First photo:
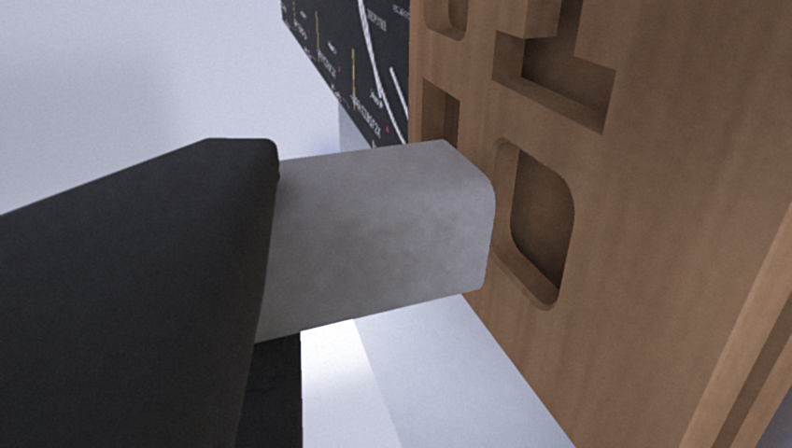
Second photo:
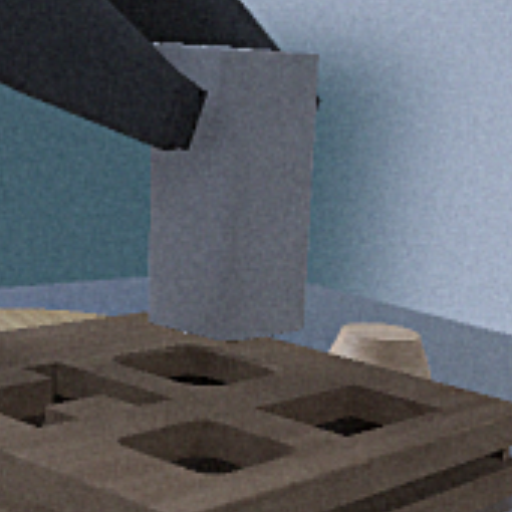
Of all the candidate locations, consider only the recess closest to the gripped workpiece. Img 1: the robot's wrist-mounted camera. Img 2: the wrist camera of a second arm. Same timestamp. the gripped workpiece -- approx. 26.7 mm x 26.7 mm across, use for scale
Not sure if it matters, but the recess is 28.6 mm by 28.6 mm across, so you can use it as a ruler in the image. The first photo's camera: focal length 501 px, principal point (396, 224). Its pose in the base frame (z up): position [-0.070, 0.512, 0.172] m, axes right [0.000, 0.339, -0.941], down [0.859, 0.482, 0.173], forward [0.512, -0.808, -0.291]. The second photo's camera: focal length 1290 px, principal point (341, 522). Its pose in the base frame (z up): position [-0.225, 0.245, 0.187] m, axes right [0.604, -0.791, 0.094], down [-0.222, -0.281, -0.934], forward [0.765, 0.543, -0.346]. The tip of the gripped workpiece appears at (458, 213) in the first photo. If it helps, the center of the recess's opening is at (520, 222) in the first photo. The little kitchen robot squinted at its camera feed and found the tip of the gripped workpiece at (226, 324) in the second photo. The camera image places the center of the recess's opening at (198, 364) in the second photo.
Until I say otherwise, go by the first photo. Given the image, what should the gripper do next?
Twist the gripped workpiece 2° anticlockwise, as seen from its tail end. Move the gripped workpiece 4.4 mm toward the bottom of the picture and 6.3 mm nearer to the camera. Then slide it straight in.
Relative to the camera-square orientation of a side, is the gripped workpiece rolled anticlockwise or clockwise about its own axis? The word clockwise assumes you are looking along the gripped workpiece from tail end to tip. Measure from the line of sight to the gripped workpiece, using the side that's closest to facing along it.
clockwise
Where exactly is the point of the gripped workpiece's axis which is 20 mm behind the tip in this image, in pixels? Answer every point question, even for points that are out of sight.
(370, 229)
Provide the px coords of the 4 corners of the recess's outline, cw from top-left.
(493, 134), (576, 190), (550, 318), (481, 244)
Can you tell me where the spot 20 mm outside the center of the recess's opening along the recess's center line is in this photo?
(432, 240)
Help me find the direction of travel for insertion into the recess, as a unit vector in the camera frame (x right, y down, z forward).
[0.94, -0.17, 0.29]
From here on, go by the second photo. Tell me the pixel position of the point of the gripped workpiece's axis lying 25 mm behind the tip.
(230, 206)
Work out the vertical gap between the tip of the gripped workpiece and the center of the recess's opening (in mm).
10.5 mm
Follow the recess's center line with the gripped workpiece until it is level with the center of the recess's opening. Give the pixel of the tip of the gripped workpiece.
(223, 371)
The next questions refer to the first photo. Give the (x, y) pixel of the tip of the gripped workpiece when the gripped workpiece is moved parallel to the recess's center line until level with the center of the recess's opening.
(501, 205)
